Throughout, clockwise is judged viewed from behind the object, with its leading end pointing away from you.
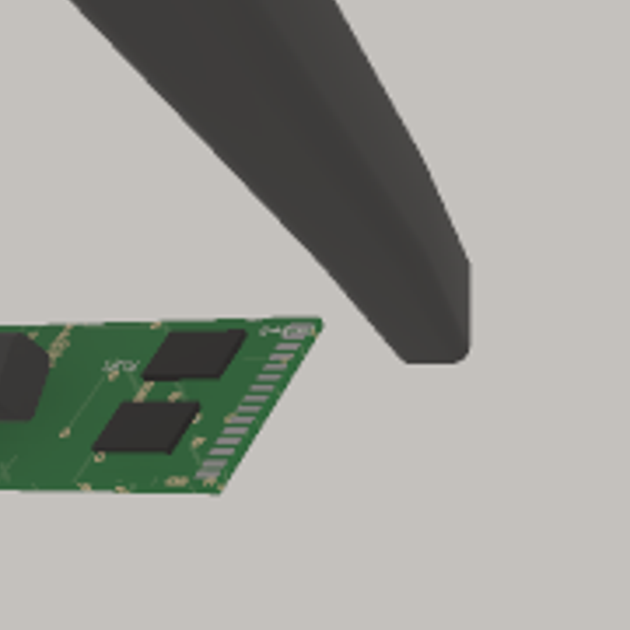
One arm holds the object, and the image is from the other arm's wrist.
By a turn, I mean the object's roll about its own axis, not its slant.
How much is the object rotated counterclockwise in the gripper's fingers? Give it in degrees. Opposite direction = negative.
18
